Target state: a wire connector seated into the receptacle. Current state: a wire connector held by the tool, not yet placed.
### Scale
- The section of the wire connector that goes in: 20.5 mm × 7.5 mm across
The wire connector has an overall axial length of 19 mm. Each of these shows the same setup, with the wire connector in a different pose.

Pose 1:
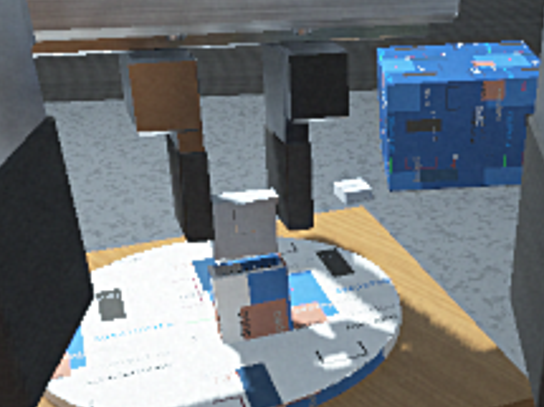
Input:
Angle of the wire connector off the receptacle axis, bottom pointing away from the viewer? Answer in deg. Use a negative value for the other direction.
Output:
-2
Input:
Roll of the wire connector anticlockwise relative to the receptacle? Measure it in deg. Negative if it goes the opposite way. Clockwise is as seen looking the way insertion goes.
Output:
0
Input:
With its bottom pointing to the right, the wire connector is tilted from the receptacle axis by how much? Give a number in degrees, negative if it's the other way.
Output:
-3
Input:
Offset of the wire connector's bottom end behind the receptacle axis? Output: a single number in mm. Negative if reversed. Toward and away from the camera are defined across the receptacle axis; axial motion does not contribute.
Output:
+3
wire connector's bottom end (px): [244, 252]
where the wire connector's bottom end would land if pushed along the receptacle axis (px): [246, 262]
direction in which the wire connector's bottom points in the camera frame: [-0.01, 0.88, 0.48]
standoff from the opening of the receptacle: 4 mm

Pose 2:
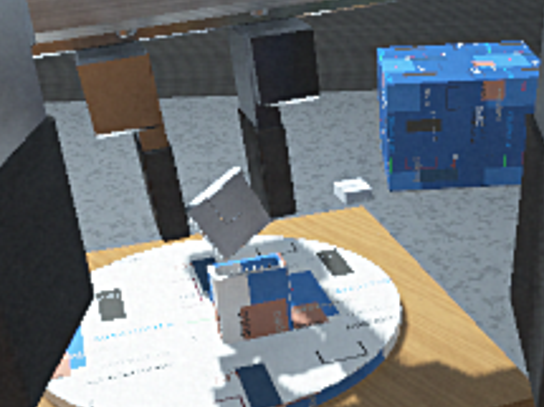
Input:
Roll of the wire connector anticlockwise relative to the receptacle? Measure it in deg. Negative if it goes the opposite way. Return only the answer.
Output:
+11
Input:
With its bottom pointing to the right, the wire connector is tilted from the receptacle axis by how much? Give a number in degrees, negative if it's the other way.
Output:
+30
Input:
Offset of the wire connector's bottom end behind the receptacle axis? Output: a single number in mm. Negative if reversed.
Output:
-2
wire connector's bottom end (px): [247, 238]
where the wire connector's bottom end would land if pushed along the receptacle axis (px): [251, 268]
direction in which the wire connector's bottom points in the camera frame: [0.53, 0.72, 0.44]
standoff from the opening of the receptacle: 10 mm

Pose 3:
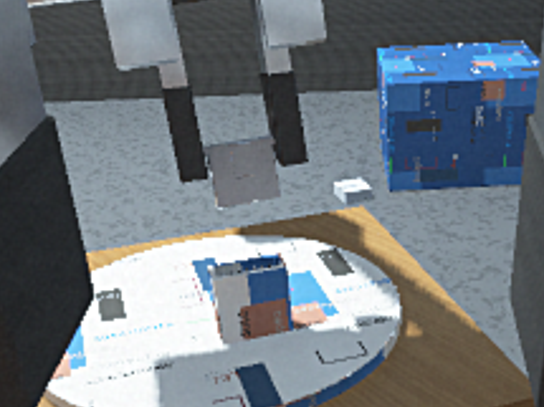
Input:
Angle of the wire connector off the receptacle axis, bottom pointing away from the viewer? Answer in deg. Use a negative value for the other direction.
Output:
-11
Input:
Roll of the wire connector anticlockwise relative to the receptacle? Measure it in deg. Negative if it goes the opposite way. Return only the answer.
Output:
-5
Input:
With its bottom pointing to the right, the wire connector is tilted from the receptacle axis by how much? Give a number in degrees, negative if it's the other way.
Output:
+3
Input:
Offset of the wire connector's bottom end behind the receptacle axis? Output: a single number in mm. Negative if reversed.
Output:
+10
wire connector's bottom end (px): [248, 201]
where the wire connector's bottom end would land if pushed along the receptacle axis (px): [254, 251]
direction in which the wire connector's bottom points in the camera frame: [0.13, 0.93, 0.35]
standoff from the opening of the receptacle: 18 mm

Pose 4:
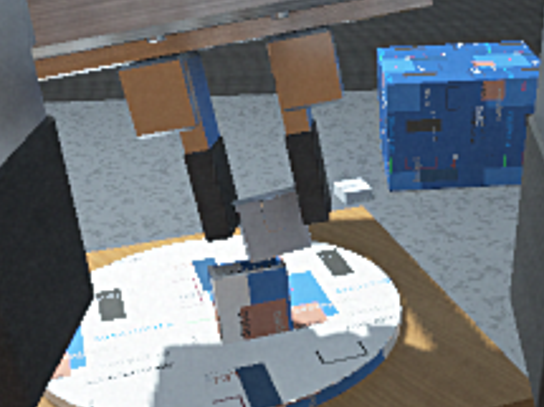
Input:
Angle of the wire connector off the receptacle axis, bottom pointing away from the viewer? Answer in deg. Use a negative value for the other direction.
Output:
-9
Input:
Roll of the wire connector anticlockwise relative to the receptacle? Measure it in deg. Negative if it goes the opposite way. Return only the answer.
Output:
+1
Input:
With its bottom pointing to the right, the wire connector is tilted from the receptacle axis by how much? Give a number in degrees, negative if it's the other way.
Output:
+7
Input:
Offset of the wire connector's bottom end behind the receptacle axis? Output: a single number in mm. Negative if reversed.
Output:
0
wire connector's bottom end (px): [279, 252]
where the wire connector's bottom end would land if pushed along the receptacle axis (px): [280, 262]
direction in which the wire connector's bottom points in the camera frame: [0.17, 0.91, 0.39]
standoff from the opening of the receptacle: 3 mm
